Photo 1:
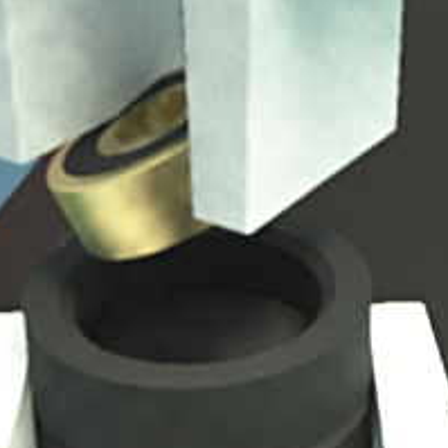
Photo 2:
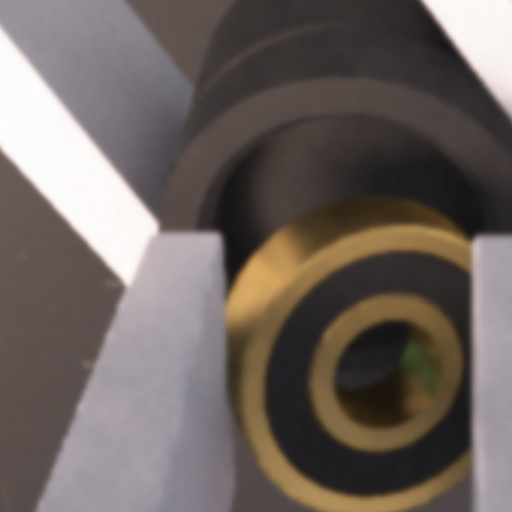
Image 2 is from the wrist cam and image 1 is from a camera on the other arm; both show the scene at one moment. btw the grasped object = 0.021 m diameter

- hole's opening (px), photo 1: (197, 284)
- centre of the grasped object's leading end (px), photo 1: (192, 181)
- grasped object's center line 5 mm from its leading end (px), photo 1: (165, 132)
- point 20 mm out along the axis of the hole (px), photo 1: (185, 63)
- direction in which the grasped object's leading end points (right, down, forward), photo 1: [0.46, 0.86, 0.23]
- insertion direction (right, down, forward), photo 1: [0.04, 0.96, 0.28]
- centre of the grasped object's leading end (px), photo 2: (359, 335)
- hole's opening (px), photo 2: (348, 246)
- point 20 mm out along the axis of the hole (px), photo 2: (328, 423)
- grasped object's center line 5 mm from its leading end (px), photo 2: (380, 363)
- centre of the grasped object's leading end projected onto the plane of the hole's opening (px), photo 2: (365, 265)
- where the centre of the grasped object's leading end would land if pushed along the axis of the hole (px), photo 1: (197, 271)
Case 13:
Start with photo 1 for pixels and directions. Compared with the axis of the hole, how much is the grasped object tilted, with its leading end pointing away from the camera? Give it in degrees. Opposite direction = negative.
-3
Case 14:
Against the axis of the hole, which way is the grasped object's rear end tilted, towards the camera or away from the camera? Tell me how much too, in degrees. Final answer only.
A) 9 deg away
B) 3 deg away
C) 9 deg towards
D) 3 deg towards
B
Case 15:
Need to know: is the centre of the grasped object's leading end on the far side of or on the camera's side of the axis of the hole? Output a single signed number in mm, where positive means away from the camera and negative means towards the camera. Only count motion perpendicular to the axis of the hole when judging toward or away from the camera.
2.2
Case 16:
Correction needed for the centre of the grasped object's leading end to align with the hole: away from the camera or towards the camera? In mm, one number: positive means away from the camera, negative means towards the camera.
-2.2
